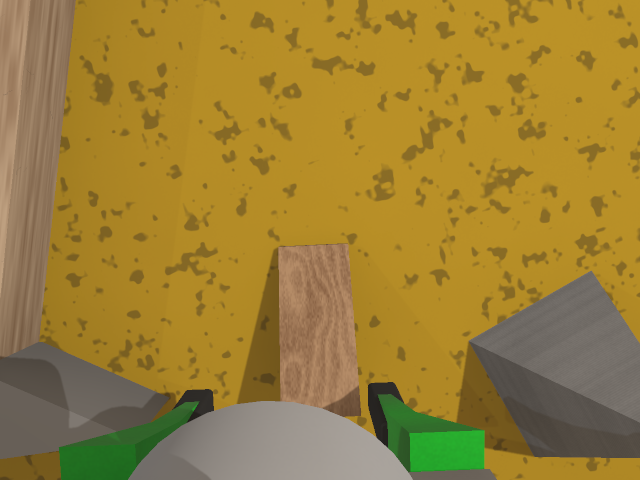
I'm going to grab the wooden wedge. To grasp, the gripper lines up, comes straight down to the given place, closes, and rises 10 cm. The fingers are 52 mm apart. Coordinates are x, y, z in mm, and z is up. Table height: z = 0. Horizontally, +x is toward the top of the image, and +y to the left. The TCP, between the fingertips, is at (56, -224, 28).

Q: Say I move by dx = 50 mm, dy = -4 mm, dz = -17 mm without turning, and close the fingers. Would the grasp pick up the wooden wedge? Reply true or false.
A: false

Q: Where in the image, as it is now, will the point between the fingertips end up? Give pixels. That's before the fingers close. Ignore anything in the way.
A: (304, 248)

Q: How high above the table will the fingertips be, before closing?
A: 11 mm

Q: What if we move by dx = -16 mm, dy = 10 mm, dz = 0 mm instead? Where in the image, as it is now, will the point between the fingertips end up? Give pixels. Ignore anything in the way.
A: (261, 445)

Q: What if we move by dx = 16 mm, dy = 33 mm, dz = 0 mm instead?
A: (191, 352)

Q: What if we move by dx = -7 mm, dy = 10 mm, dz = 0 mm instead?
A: (262, 418)

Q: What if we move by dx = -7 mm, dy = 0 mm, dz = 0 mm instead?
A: (291, 419)

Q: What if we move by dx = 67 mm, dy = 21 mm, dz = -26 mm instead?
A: (239, 201)
